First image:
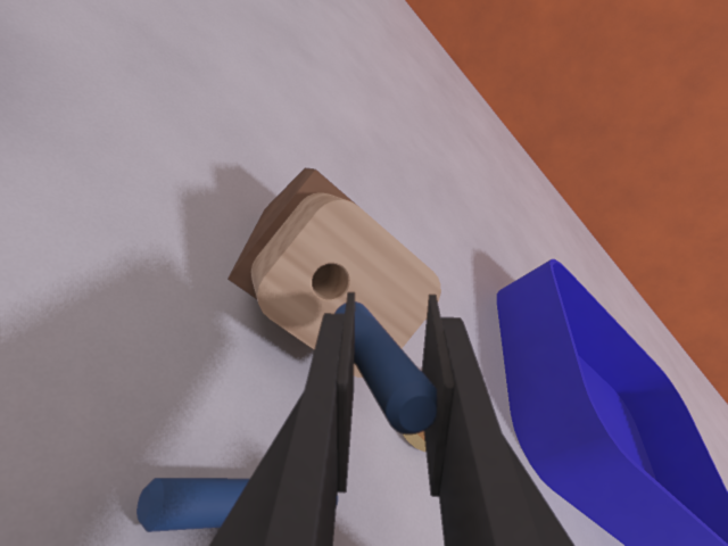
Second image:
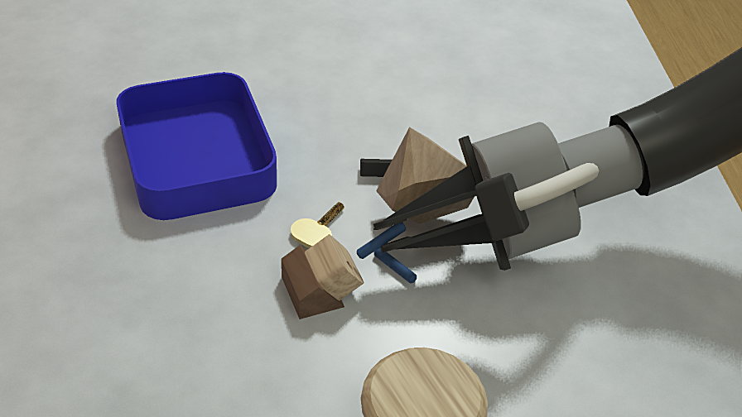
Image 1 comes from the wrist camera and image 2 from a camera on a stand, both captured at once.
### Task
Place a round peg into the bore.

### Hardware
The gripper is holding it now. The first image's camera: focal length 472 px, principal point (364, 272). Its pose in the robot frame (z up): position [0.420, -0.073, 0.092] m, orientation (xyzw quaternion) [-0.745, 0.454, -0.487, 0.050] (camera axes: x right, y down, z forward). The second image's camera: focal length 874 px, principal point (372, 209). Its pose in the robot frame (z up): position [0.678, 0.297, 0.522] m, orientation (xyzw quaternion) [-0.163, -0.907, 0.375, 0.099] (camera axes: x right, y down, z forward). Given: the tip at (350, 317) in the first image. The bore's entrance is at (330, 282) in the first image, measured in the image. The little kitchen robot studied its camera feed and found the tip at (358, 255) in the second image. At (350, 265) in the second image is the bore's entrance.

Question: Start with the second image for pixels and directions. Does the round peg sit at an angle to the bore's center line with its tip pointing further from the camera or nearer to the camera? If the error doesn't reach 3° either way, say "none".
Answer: none
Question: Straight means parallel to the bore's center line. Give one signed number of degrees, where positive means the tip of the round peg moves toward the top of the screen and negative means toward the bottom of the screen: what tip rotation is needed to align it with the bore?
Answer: -2
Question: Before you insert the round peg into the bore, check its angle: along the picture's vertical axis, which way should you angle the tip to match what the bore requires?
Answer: Down
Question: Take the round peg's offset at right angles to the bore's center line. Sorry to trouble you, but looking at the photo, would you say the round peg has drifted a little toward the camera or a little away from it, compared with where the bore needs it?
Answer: away
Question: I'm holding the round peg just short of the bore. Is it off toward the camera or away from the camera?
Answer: It's off away from the camera.
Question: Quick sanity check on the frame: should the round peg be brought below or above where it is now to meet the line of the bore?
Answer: Below
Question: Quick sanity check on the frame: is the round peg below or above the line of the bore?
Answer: Above
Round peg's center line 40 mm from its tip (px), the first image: (412, 406)
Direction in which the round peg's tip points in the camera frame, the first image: [-0.25, -0.23, 0.94]
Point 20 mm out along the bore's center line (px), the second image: (371, 250)
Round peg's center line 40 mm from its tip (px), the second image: (401, 226)
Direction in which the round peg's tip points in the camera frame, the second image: [-0.82, 0.56, 0.14]
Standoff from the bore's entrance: 8.6 mm
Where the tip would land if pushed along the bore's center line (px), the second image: (349, 261)
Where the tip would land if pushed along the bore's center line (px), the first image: (340, 306)
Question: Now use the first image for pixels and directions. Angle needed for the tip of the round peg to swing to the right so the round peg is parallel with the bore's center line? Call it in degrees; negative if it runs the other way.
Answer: -2
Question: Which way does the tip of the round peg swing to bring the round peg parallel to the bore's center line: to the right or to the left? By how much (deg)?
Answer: Left, 2°
